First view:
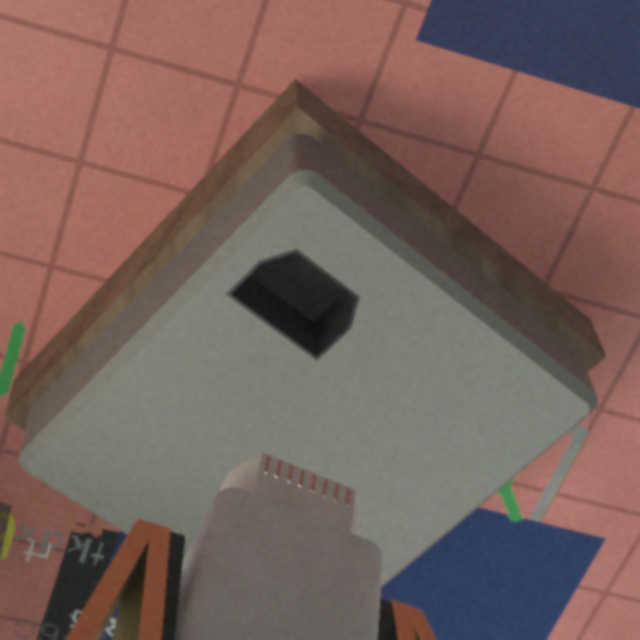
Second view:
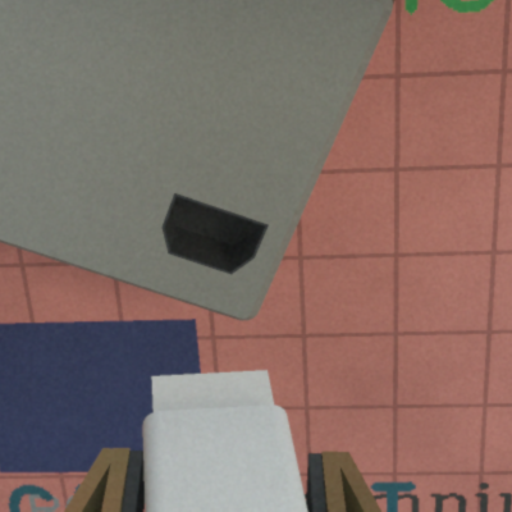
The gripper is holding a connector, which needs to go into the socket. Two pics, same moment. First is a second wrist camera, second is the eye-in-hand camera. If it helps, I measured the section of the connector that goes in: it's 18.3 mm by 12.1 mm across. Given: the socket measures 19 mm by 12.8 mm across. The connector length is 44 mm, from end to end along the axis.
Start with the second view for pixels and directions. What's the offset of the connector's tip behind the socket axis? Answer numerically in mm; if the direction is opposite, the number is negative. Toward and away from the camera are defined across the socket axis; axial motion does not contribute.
0.0

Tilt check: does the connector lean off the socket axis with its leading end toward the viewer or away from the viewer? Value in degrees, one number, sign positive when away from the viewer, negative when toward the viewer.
1

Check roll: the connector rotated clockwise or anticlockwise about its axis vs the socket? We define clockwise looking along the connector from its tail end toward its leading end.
Anticlockwise

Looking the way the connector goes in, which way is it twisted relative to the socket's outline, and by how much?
Counterclockwise, 19°

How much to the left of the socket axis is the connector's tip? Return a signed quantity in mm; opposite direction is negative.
-3.8

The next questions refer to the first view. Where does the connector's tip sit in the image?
[291, 504]

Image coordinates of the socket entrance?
[300, 300]

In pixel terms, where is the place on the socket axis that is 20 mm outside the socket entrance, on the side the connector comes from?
[305, 371]

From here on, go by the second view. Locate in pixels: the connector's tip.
[209, 402]

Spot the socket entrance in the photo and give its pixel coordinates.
[210, 236]

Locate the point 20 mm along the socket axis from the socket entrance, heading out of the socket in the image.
[202, 290]

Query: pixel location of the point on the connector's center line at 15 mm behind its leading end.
[217, 466]

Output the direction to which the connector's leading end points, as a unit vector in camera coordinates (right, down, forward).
[-0.09, -0.47, 0.88]

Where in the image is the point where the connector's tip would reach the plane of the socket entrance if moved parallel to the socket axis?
[229, 239]

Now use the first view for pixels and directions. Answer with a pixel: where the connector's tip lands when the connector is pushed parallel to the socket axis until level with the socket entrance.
[279, 291]
